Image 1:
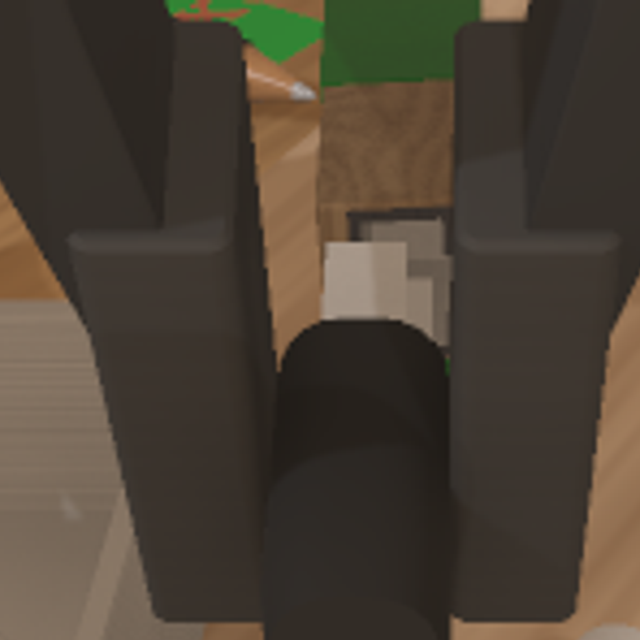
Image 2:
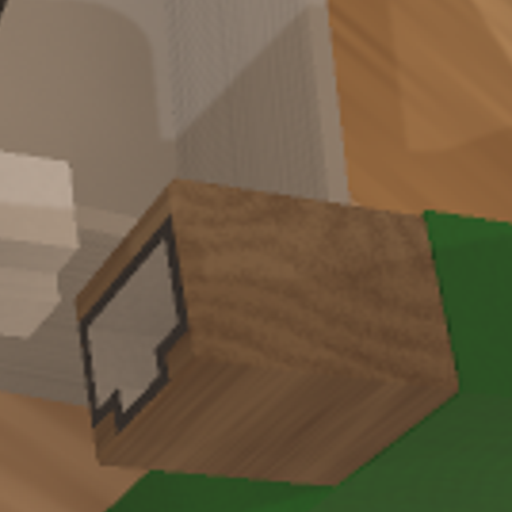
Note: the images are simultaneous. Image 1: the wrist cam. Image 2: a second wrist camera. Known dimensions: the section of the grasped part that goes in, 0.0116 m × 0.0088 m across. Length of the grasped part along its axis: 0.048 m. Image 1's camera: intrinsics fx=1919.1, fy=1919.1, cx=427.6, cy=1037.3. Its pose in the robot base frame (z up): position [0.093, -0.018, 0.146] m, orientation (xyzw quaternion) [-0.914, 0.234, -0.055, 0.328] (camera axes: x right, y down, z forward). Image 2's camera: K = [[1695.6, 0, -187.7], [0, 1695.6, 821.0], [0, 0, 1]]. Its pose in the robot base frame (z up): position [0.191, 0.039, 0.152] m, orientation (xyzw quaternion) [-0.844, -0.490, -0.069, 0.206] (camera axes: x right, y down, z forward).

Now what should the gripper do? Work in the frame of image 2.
Turn the grasped part 3° anticlockwise, as seen from its rear end. Shift the grasped part 4.4 mm toward the bottom of the picture and 1.1 mm away from the viewer. Then slide it straight in.
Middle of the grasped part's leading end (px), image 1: (368, 305)
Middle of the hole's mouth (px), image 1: (405, 285)
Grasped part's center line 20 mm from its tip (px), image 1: (363, 443)
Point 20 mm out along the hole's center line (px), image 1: (403, 415)
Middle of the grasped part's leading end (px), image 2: (39, 251)
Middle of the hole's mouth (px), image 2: (130, 326)
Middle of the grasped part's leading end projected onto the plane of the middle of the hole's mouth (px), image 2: (148, 265)
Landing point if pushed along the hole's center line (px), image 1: (370, 250)

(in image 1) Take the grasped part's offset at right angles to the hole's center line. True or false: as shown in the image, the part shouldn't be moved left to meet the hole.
True

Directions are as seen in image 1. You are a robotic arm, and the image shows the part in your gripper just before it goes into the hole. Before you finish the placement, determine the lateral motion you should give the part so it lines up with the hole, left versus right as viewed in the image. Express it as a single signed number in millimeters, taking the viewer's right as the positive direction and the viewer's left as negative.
+3.2 mm
